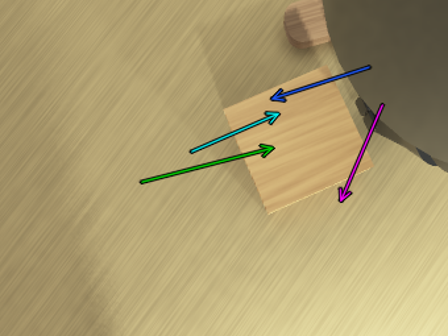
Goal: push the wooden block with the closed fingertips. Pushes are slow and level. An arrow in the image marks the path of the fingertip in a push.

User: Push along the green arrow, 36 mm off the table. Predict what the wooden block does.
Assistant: It slides along with almost no turn.
